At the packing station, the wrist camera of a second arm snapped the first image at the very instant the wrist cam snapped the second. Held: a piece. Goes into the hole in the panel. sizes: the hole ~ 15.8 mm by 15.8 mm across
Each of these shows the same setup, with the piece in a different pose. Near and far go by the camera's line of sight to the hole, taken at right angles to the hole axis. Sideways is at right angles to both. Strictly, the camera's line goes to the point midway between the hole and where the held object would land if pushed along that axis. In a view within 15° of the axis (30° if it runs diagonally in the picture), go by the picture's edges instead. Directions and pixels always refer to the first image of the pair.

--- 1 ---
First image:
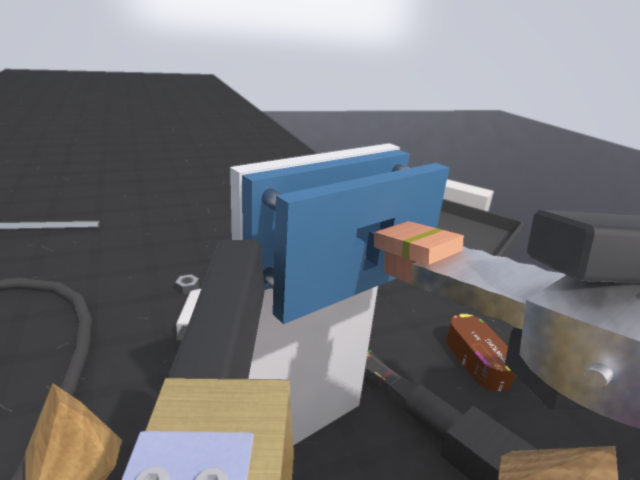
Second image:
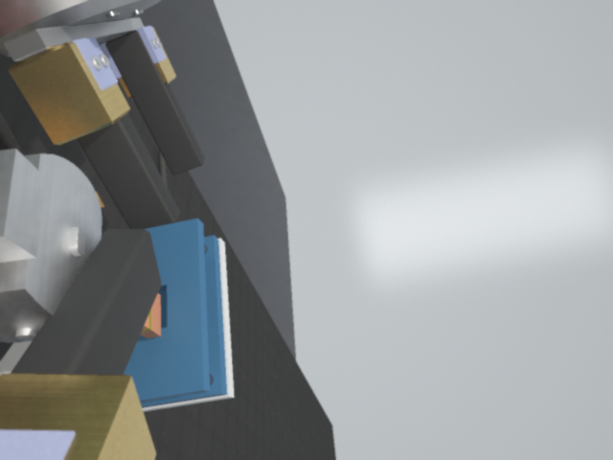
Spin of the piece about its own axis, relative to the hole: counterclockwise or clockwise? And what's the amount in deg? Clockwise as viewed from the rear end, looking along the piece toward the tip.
0 degrees
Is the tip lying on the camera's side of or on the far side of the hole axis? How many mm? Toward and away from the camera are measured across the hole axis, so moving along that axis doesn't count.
Far side, 3.7 mm
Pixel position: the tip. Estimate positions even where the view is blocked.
[390, 248]

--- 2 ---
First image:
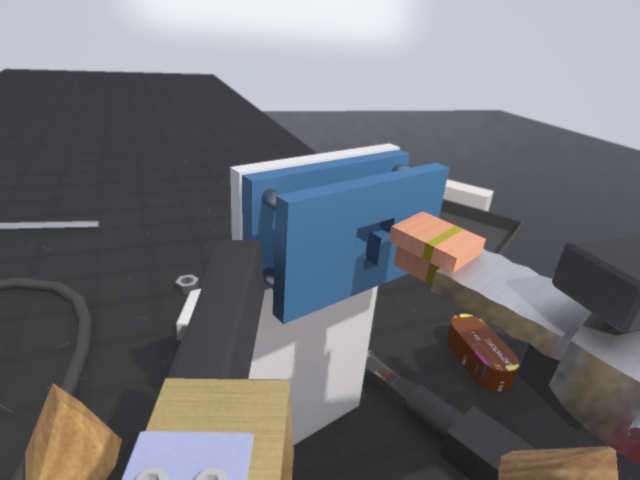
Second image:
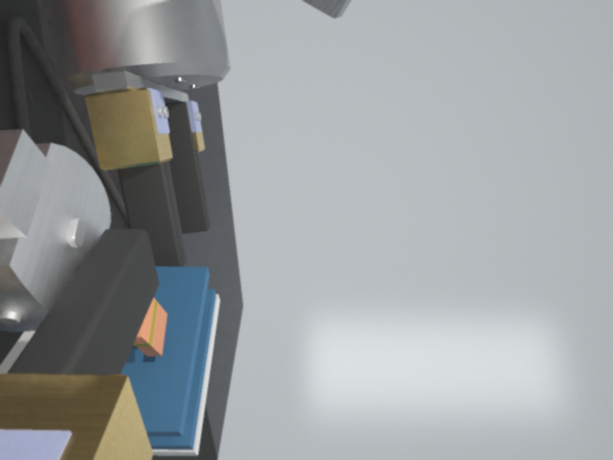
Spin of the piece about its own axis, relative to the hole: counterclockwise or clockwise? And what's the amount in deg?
Counterclockwise, 2 degrees
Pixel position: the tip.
[402, 240]

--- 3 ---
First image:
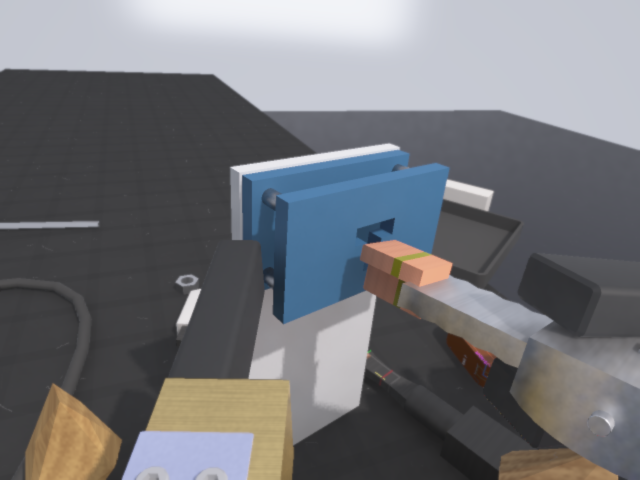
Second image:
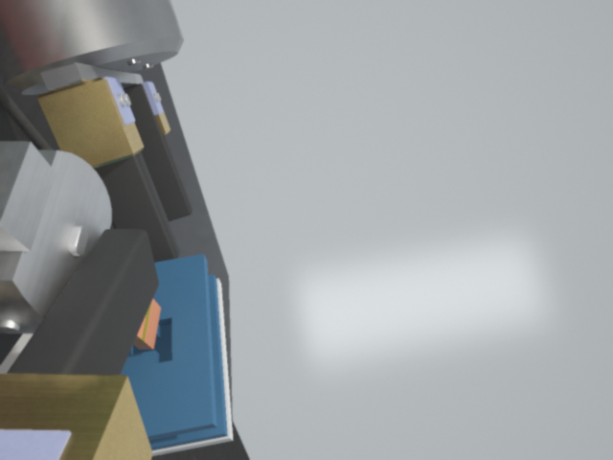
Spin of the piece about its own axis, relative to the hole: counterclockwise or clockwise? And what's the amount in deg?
Clockwise, 11 degrees
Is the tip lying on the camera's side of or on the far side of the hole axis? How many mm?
Camera's side, 1.6 mm
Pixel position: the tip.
[373, 264]

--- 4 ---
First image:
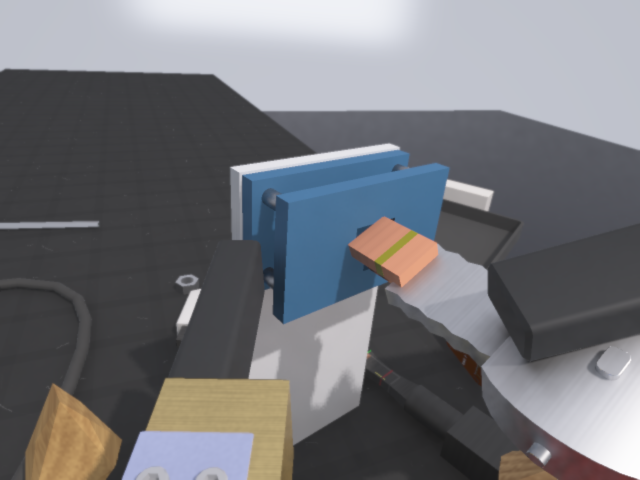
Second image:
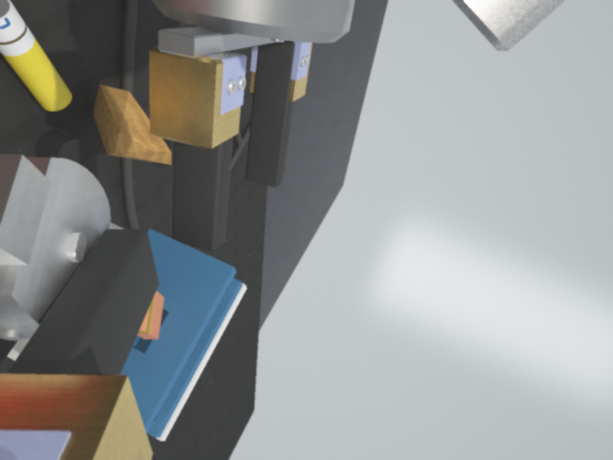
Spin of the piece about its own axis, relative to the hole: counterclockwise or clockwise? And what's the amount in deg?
Counterclockwise, 24 degrees
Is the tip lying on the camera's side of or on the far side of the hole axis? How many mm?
Camera's side, 1.5 mm
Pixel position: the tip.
[369, 247]
